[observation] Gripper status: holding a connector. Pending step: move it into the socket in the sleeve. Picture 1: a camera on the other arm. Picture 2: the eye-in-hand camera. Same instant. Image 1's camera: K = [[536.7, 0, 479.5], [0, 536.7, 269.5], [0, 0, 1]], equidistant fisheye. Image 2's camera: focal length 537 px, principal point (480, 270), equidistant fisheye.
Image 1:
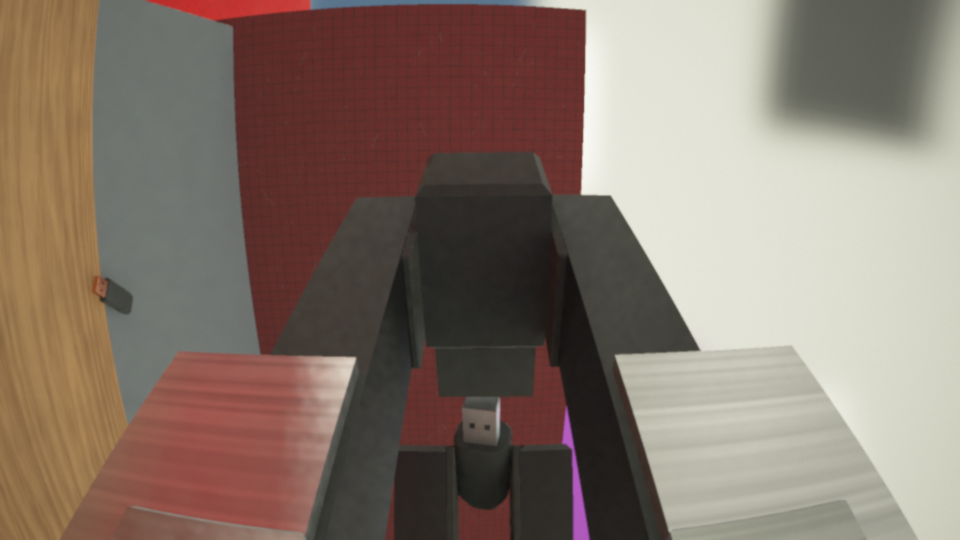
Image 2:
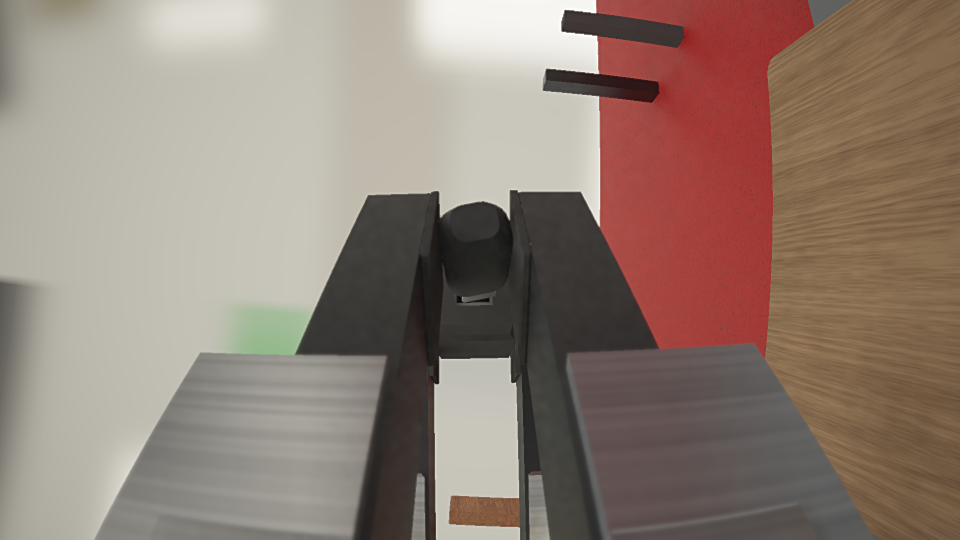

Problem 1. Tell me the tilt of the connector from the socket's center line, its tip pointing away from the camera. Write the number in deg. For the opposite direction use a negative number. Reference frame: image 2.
0

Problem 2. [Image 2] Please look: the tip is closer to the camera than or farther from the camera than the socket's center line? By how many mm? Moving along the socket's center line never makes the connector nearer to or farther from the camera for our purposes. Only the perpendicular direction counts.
2 mm closer

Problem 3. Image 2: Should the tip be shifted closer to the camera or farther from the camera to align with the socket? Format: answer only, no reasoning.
farther

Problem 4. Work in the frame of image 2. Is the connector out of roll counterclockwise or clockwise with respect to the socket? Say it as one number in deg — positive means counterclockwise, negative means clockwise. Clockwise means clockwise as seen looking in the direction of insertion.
11
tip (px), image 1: (482, 398)
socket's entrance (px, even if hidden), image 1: (485, 368)
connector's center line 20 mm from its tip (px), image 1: (483, 455)
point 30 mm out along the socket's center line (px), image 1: (486, 456)
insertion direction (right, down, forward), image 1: [-0.01, -0.88, -0.48]
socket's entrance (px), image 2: (473, 288)
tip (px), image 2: (476, 285)
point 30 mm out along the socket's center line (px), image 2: (471, 246)
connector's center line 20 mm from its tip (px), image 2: (475, 257)
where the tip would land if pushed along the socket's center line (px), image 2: (476, 294)
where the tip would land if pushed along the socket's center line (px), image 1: (481, 373)

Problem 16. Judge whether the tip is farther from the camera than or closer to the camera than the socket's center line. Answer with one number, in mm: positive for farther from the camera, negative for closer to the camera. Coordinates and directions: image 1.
-2

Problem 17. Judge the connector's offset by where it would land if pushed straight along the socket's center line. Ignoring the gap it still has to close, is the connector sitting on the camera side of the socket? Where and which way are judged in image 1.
Yes
